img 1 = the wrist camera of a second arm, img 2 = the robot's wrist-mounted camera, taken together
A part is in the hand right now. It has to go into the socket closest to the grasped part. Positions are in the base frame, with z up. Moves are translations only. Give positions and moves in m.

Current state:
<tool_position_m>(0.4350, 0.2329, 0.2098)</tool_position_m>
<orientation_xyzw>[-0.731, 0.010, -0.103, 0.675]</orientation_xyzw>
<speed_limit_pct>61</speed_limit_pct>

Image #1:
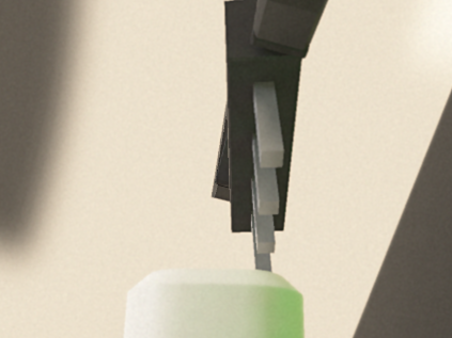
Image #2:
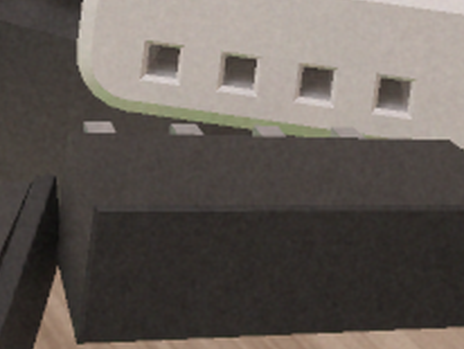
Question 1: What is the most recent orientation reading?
[-0.731, 0.010, -0.103, 0.675]
